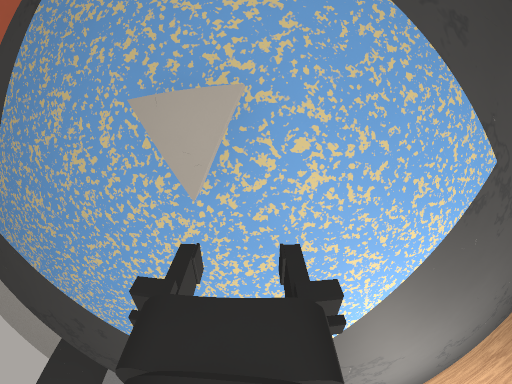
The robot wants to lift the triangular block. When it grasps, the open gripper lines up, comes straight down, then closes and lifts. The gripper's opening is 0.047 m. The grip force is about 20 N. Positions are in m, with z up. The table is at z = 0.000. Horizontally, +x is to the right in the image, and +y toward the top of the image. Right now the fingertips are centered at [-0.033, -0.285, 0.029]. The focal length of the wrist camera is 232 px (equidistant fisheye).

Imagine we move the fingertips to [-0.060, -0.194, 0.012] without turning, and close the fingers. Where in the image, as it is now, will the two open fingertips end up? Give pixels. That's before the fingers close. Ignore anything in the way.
[150, 101] and [231, 94]

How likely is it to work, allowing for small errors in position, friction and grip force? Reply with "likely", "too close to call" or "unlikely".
unlikely
